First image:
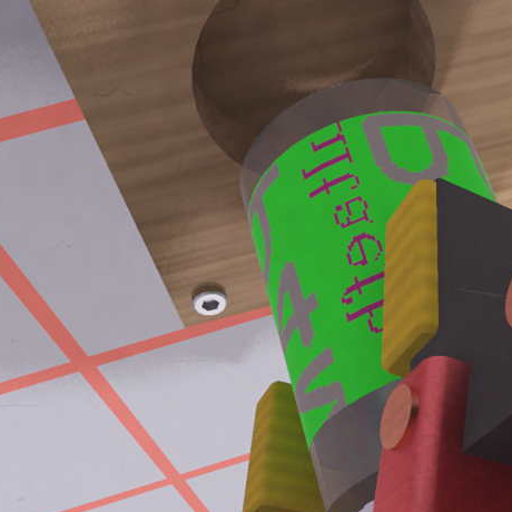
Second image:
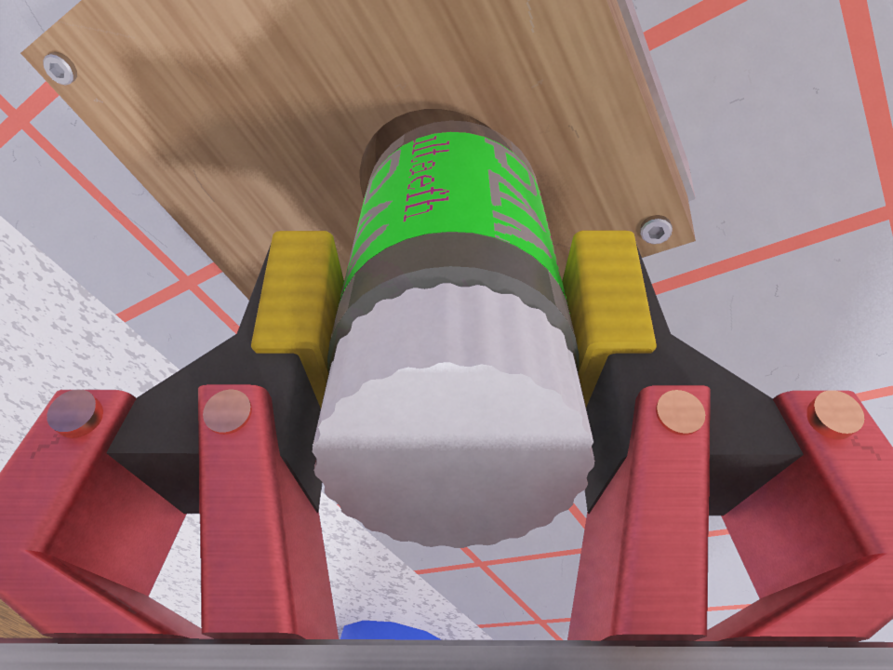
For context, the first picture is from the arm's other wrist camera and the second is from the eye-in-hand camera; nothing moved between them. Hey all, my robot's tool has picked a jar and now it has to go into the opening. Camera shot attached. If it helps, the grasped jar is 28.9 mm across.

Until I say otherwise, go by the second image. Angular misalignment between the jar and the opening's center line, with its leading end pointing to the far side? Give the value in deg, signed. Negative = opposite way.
8
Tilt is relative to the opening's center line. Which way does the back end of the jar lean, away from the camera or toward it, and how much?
Toward the camera, 8 degrees.
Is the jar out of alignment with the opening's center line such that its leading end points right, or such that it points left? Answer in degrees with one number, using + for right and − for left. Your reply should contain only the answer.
-8
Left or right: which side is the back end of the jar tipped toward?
Right
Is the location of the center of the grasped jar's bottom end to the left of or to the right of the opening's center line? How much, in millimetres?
2.6 mm right
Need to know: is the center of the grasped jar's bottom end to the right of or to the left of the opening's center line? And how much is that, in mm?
2.6 mm right
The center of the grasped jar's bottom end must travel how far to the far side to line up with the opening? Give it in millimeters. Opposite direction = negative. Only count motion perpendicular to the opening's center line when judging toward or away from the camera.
4.7
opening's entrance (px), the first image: (318, 81)
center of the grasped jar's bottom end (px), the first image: (351, 158)
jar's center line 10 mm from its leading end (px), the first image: (373, 222)
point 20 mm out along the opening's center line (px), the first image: (359, 183)
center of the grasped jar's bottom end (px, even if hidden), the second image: (452, 200)
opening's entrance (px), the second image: (440, 190)
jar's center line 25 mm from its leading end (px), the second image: (452, 282)
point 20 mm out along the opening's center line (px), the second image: (418, 253)
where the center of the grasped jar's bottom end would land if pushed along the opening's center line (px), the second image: (461, 174)
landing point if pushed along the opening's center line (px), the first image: (334, 115)
